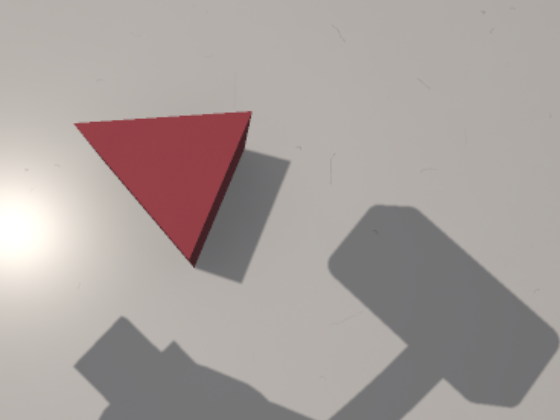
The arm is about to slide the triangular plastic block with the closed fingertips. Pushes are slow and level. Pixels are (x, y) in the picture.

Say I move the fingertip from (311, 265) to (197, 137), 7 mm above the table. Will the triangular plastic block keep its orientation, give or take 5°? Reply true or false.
false
